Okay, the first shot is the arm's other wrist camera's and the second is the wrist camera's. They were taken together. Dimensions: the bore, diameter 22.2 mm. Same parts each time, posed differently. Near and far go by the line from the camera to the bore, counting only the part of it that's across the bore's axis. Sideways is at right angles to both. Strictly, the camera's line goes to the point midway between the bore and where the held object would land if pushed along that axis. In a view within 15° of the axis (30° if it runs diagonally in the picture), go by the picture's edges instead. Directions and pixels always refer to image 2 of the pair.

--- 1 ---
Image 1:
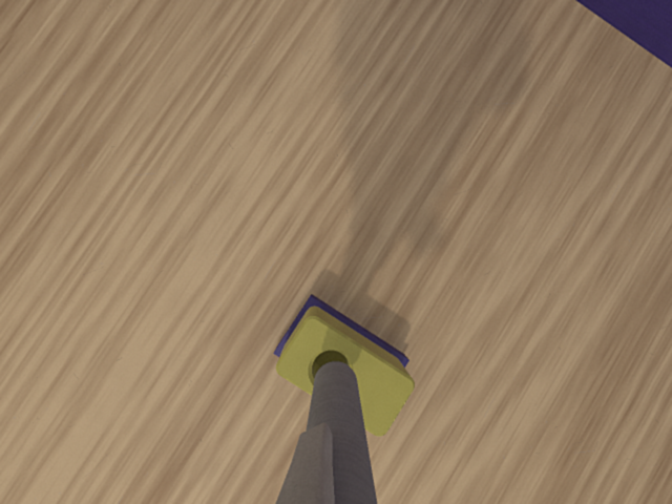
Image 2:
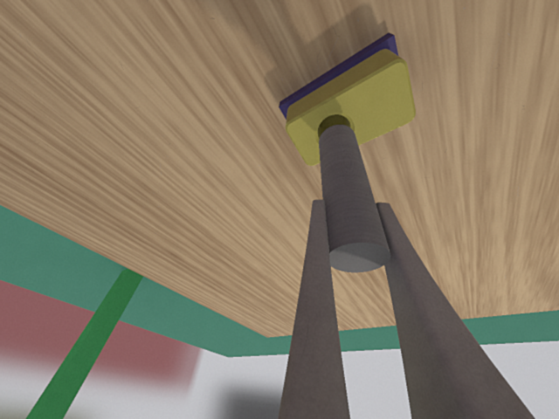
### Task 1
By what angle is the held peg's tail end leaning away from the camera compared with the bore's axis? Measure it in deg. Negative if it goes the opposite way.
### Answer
+3
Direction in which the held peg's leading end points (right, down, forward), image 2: [0.08, -0.75, 0.66]

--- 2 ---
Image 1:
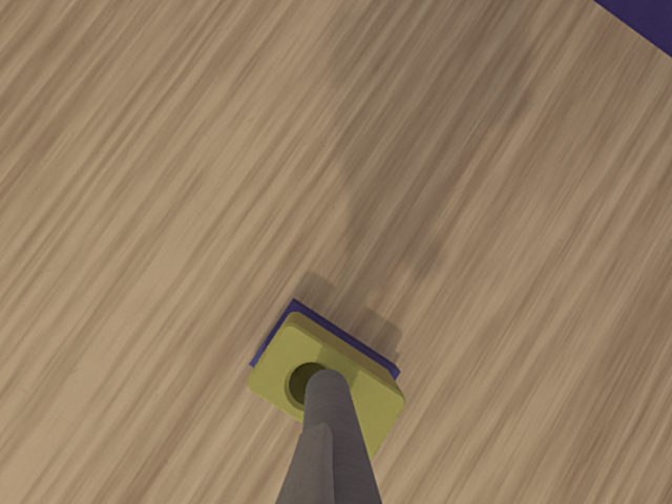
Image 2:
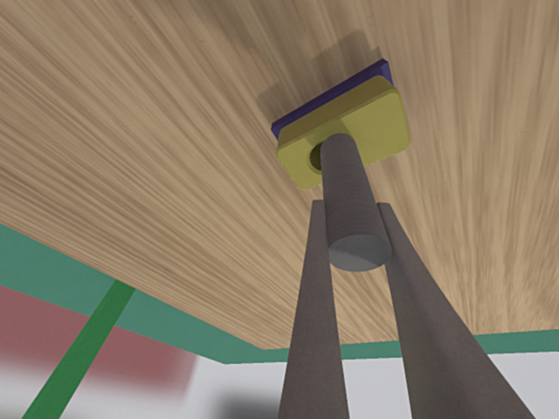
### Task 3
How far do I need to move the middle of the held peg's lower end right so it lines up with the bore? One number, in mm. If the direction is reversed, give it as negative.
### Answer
-8
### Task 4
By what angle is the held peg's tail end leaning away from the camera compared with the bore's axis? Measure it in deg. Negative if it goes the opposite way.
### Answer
-2
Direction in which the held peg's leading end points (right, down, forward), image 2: [0.11, -0.67, 0.73]

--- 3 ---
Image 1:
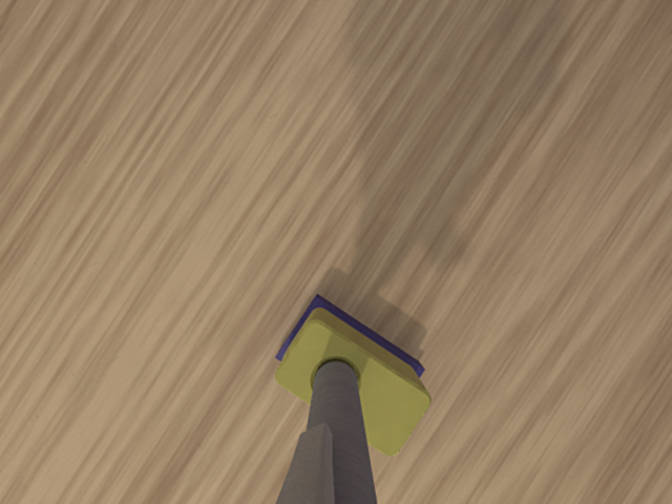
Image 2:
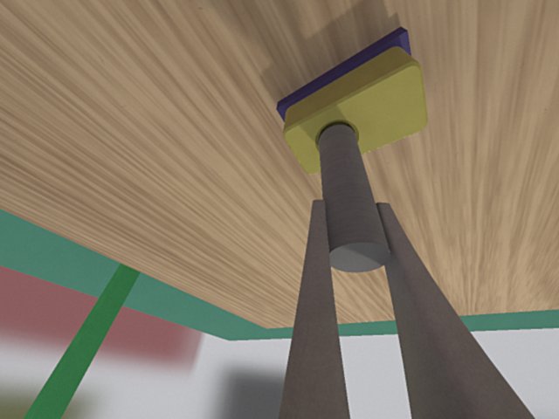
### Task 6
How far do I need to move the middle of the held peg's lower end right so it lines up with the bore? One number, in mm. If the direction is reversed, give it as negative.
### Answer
0
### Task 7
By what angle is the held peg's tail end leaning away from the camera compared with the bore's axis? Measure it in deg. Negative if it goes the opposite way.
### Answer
0
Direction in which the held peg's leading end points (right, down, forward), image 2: [0.08, -0.75, 0.66]

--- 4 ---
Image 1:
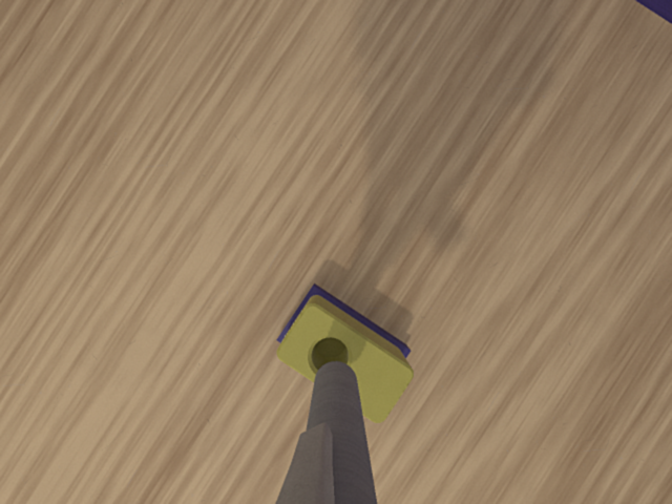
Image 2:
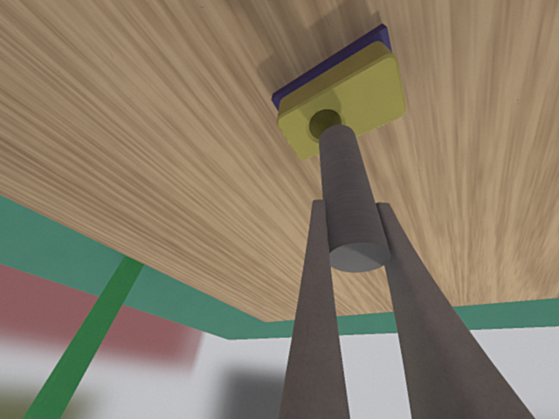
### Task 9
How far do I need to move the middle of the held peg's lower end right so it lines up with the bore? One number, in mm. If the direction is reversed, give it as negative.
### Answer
-6
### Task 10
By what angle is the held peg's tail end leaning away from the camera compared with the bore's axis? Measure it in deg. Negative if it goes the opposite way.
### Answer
0
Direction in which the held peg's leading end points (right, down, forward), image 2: [0.08, -0.75, 0.66]

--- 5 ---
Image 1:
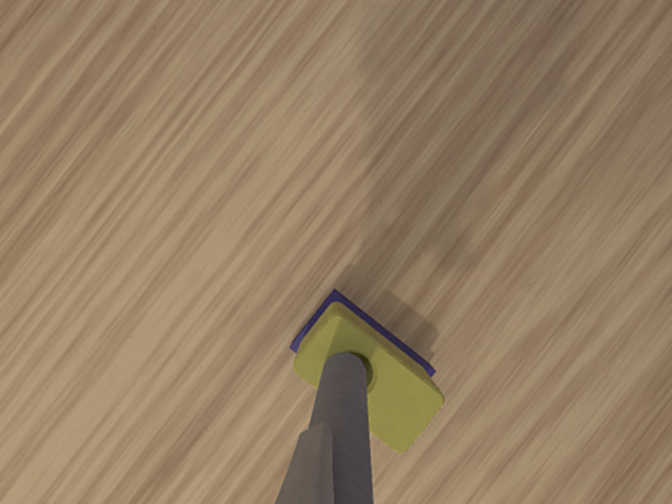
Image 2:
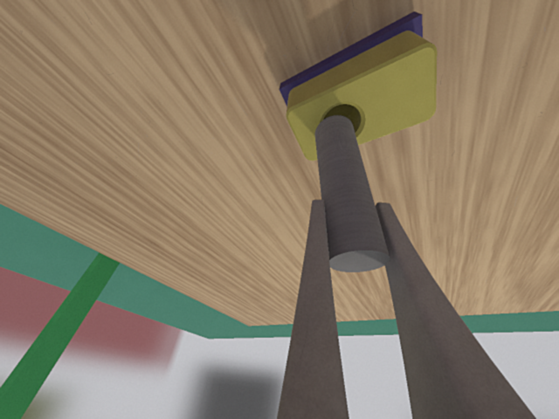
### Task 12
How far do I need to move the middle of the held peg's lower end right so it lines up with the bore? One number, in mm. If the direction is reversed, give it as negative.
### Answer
+5
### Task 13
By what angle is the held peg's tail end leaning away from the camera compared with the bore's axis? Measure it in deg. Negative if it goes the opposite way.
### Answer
+7
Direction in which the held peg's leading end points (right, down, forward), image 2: [0.03, -0.82, 0.57]
